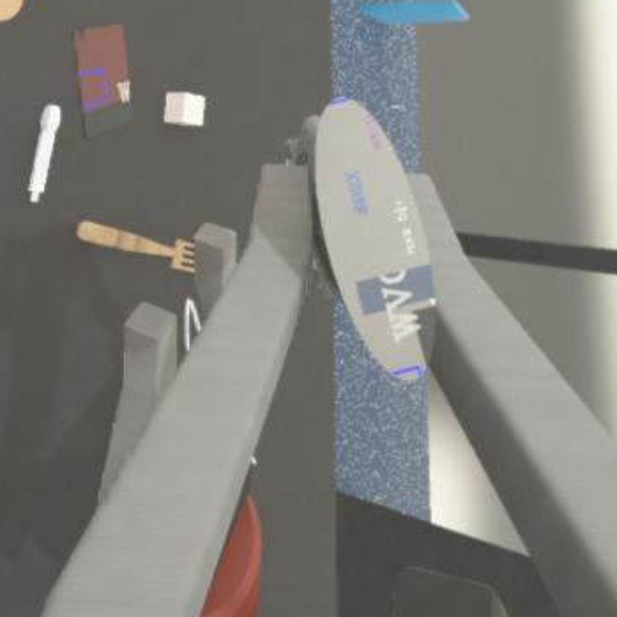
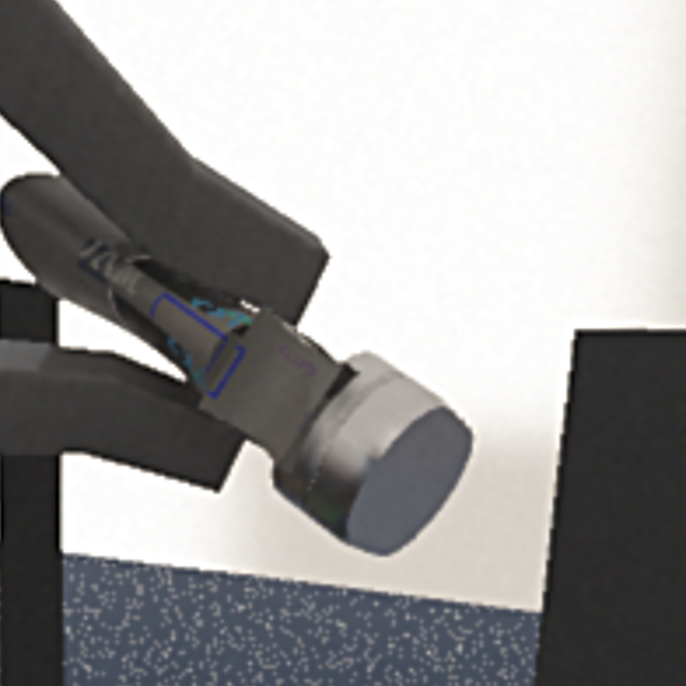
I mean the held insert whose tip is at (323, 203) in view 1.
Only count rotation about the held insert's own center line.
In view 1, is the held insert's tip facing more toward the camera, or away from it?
Away

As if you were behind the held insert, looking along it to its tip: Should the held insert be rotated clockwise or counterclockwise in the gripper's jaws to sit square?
Clockwise

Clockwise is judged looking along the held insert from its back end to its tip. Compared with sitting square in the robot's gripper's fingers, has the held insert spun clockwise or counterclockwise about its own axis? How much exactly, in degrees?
16 degrees counterclockwise

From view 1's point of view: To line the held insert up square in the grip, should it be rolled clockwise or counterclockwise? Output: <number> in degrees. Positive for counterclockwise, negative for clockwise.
-16

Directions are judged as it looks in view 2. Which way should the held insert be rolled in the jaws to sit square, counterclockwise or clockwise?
Counterclockwise
